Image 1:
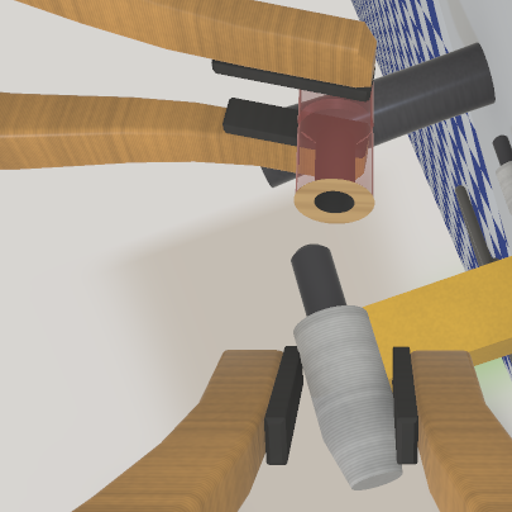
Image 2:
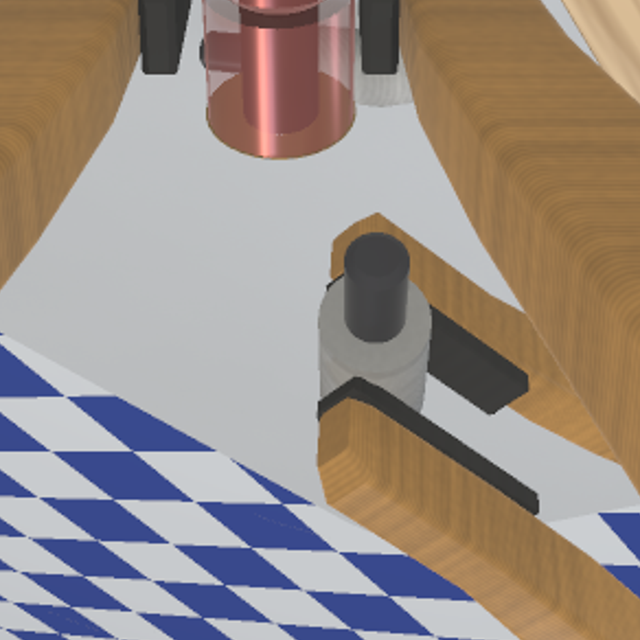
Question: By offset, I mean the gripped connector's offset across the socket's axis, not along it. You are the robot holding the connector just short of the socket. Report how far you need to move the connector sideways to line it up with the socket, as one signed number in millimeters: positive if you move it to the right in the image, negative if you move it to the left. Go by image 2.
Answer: -7.8 mm
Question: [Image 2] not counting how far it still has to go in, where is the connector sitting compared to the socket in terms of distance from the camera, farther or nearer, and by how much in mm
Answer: nearer, 3.2 mm
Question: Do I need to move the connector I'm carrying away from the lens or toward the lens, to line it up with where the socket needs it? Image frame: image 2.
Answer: I need to move it away from the lens.
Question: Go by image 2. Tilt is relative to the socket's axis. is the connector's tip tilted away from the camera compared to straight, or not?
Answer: no
